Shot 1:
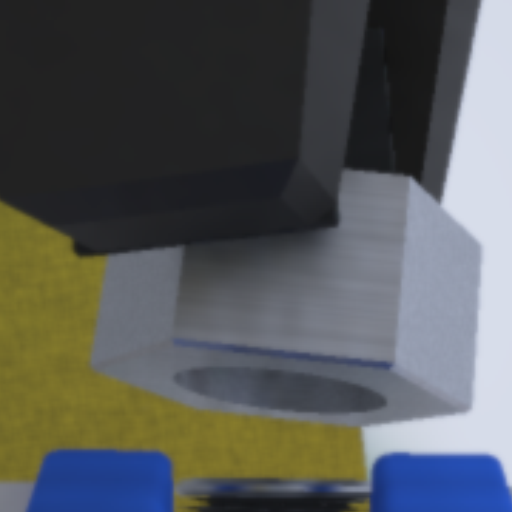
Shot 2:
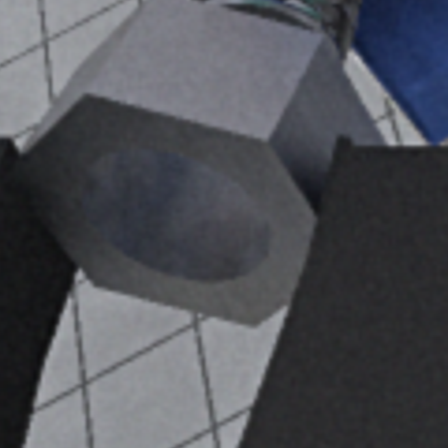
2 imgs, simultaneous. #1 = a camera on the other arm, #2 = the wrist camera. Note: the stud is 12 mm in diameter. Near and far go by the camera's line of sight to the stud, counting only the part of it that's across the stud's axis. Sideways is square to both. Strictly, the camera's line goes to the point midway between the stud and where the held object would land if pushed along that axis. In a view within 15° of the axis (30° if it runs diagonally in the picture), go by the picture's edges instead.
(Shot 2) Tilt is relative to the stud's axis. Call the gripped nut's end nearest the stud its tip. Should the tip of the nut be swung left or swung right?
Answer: It should be swung left.
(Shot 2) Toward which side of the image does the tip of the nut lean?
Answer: Right
